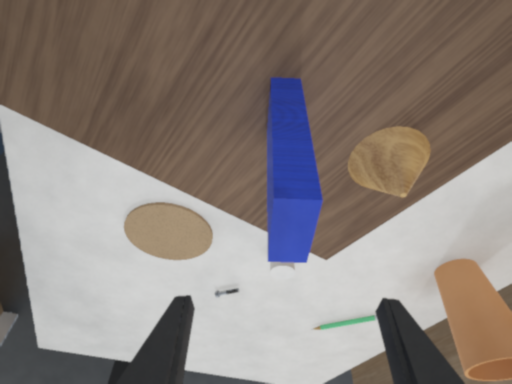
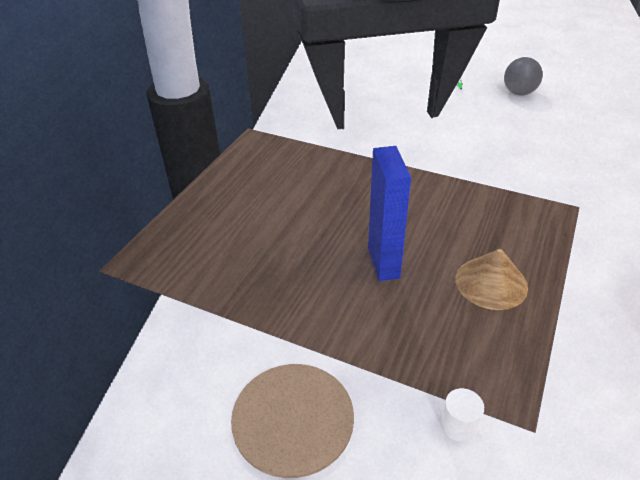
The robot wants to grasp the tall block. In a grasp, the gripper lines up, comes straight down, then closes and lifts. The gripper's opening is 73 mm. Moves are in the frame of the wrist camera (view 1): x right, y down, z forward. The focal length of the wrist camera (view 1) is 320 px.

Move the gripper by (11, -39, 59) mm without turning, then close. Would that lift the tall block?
Yes

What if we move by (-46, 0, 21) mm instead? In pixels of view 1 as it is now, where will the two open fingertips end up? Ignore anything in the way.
(103, 285) and (260, 288)

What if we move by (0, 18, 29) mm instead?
(204, 318) and (354, 320)

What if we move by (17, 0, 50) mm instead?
(242, 270) and (374, 271)

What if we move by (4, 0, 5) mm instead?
(205, 297) and (383, 299)
